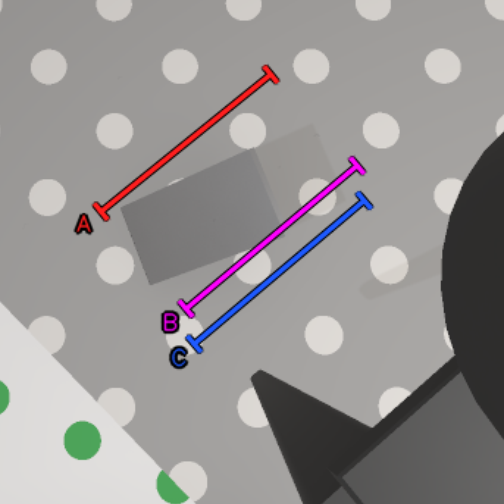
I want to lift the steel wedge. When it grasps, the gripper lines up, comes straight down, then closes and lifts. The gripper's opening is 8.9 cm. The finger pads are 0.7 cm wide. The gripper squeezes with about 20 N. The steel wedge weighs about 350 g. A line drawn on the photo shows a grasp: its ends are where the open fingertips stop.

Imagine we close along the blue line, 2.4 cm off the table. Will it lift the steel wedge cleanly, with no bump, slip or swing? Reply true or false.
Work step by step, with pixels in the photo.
Open fingertips: (194, 344) and (364, 200)
Way in: clear.
Between the pads: nothing. They close 0.7 cm to the side of it.
Answer: false
